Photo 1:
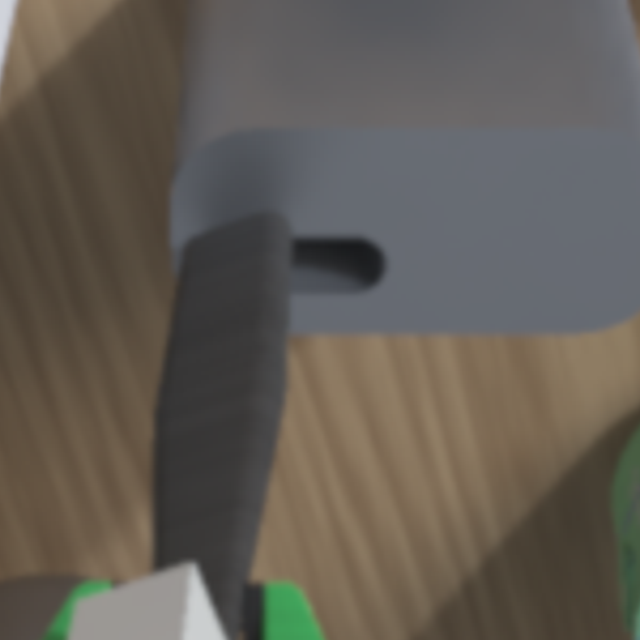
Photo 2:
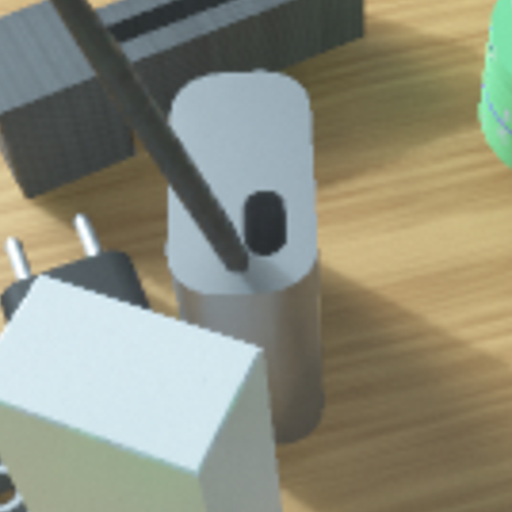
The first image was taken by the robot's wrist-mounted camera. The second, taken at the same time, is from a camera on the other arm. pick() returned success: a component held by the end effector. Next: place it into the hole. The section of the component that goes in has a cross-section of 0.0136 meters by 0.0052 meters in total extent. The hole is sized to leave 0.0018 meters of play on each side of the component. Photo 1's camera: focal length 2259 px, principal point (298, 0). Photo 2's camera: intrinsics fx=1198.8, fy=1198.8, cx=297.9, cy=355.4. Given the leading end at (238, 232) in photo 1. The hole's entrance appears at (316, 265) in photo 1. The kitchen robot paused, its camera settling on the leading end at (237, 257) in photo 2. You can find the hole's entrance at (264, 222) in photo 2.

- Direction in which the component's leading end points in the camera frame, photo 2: [0.32, 0.49, 0.81]
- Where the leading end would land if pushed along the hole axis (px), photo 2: (237, 261)
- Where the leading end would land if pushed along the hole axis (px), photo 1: (238, 227)
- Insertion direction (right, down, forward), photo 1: [0.00, -0.49, 0.87]
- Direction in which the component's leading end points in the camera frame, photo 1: [0.01, -0.22, 0.98]
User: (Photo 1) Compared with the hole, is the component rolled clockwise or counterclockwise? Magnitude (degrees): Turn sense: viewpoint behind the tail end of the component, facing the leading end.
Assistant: 20° counterclockwise
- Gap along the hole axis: 1.0 mm
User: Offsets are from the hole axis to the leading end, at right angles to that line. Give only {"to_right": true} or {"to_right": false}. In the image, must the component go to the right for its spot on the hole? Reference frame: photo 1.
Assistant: {"to_right": true}
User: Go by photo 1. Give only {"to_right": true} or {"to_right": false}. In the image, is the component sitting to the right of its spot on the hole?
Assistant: {"to_right": false}
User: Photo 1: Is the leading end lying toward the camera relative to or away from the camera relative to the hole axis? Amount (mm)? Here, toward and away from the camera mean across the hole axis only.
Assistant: 5.5 mm toward
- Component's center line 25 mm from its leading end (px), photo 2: (187, 181)
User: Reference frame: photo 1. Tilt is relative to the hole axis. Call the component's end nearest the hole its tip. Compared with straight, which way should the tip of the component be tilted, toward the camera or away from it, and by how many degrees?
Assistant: Toward the camera, 17°
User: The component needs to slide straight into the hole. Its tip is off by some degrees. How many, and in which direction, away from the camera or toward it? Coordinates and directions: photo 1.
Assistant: 17 degrees, away from the camera.
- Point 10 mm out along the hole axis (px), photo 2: (261, 190)
